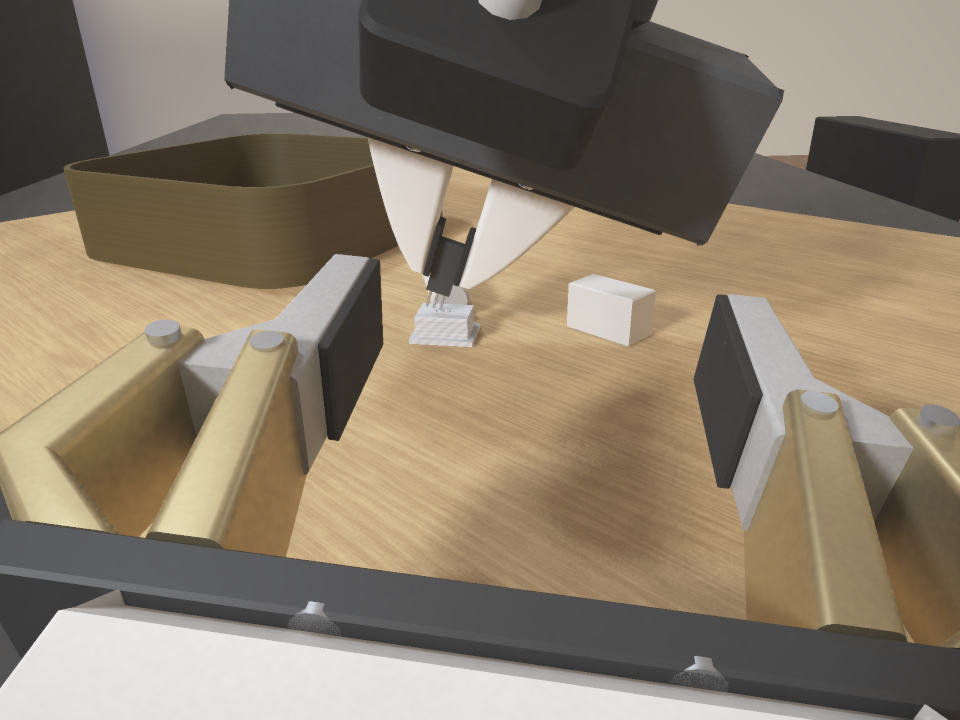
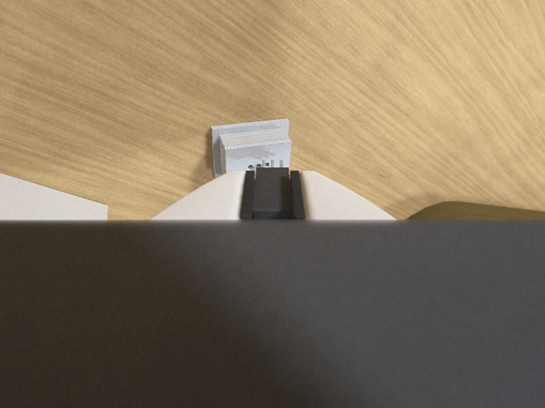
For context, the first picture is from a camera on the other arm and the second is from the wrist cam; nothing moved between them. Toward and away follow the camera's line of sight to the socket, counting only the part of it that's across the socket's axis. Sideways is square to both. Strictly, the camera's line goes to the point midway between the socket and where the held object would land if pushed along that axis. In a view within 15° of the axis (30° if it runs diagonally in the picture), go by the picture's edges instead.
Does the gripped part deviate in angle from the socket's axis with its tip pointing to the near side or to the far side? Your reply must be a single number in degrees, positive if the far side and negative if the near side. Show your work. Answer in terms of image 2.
Tip at (272, 161)
20 mm back along its center line: (272, 198)
If it were straight, that would be at (297, 205)
The difference has a component of 14.6 px to the near side
At about 2.89 px/mm, that's 14.6 / 2.89 = 5.1 mm
Its back end leans asin(5.1 / 20) = 15° that way, so its tip points to the far side
Answer: 15

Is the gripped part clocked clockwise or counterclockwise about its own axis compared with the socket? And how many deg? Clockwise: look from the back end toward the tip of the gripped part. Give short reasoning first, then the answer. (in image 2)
Across its tip, its midline runs from (262, 161) to (282, 161)
Matched to the socket, that would run from (262, 160) to (282, 161)
So it's rolled about 2° counterclockwise
Answer: 2 deg counterclockwise

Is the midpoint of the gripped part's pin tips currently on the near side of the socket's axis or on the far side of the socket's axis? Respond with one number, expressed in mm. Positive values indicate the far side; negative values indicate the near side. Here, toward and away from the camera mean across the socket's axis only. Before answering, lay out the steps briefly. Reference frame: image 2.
Image 2: tip at (272, 161), socket at (258, 166)
Image 1: tip at (433, 307), socket at (444, 310)
Let g be the gap along the axis, d the offset away from image 2's camera, and s the offset to the right in image 2
s ≈ 4.2 mm
In image 2 it looks 0.4 mm out along the axis: 0.62 g + 0.78 d - 0.03 s = 0.4
In image 1 it looks 1.3 mm out along the axis: 0.93 g + 0.35 d - 0.08 s = 1.3
Solving: g = 2.1 mm, d = -1.0 mm
Answer: -1.0

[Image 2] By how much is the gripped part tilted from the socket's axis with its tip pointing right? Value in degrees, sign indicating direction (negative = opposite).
13
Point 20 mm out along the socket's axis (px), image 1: (442, 258)
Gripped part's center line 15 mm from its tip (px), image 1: (443, 272)
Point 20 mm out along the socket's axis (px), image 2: (280, 210)
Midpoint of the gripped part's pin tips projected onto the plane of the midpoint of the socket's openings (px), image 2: (270, 157)
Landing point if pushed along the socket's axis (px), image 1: (433, 313)
